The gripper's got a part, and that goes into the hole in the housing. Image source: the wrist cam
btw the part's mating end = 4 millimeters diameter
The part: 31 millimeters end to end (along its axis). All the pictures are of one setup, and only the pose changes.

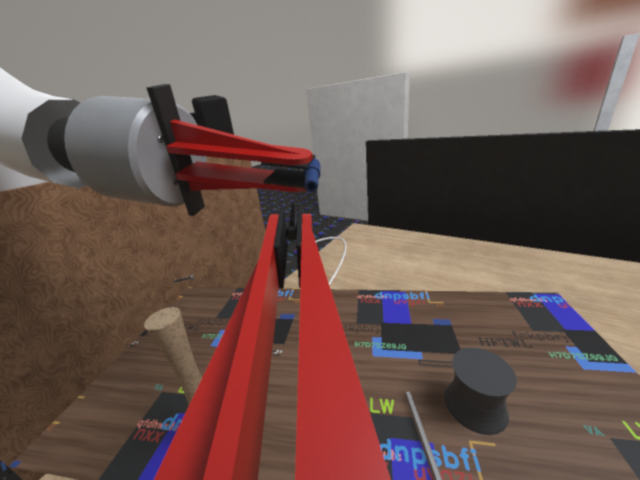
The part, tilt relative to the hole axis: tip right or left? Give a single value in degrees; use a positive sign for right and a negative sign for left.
-2
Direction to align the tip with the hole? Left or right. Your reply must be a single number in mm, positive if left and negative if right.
-9.1
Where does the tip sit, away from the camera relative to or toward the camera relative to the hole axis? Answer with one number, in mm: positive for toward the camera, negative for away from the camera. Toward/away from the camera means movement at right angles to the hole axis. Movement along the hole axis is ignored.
-3.1
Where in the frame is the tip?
[294, 206]
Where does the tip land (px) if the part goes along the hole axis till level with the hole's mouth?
[297, 189]
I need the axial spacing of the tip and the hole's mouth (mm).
22.6 mm

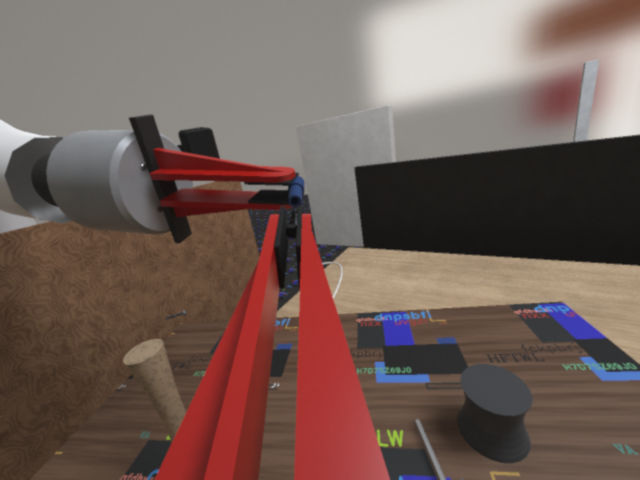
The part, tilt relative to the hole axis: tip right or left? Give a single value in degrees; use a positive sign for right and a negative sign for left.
1
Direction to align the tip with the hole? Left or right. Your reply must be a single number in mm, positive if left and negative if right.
0.7
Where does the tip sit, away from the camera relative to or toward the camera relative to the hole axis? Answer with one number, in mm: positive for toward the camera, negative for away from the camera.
-1.1
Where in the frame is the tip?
[294, 212]
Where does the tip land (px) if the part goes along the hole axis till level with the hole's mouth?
[295, 203]
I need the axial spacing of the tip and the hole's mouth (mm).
15.2 mm

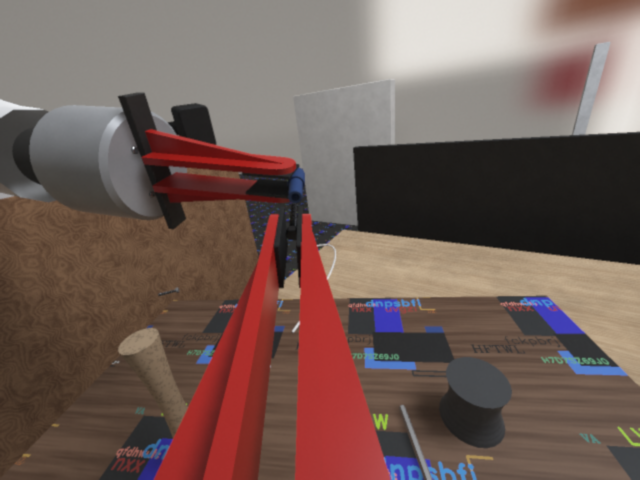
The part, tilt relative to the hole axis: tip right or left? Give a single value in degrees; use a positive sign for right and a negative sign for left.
0
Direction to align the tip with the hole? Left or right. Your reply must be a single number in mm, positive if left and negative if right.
0.0
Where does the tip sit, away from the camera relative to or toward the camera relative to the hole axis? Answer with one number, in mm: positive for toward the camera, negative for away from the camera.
0.0
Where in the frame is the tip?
[294, 206]
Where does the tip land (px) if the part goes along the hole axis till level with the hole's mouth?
[295, 197]
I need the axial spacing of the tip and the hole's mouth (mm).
11.5 mm

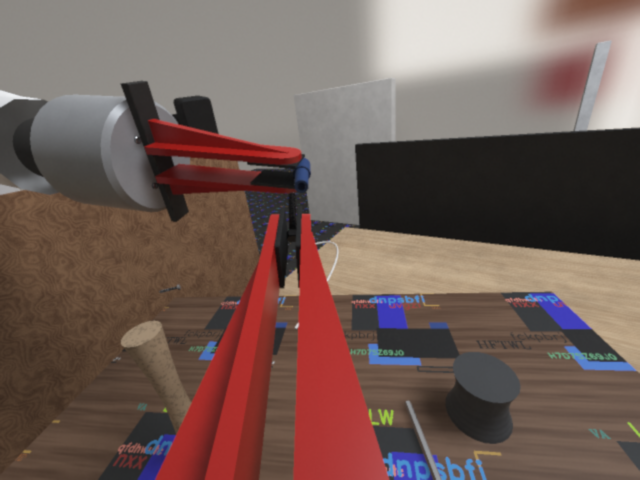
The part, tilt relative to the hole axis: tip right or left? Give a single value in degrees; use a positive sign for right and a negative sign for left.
-4
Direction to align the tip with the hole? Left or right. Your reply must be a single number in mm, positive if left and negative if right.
-5.2
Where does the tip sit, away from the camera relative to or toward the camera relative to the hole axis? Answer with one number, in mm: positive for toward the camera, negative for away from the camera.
0.7
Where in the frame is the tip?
[291, 194]
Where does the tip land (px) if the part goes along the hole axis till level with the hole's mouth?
[292, 184]
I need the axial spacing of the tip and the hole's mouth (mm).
13.4 mm

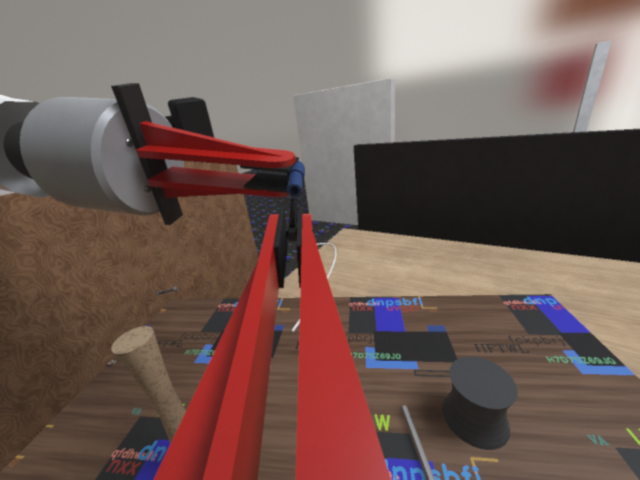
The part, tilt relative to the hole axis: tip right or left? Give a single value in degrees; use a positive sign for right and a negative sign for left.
-1
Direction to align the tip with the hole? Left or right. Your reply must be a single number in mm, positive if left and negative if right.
0.2
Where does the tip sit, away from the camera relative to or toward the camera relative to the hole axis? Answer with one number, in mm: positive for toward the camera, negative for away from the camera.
-1.9
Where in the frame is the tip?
[294, 200]
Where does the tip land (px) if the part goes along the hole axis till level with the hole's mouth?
[294, 193]
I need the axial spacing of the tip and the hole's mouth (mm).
8.8 mm

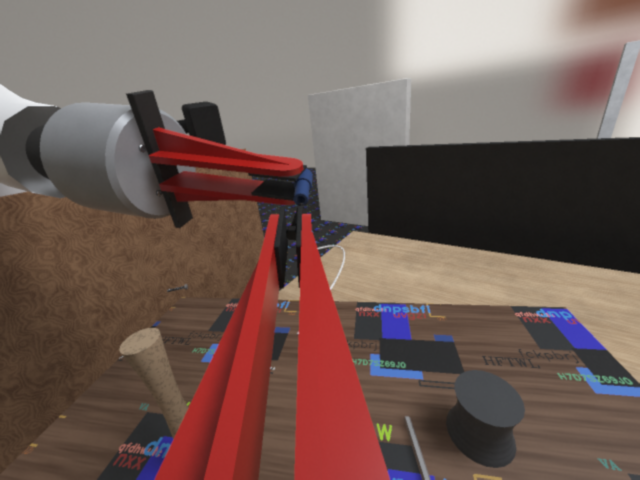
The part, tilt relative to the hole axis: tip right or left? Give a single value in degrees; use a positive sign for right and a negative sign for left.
5
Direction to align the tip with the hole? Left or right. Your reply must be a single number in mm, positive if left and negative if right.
0.9
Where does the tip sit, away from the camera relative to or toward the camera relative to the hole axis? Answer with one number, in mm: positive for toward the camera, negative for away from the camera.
-0.9
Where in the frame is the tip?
[301, 205]
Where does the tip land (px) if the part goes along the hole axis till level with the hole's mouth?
[302, 201]
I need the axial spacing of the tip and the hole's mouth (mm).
5.6 mm
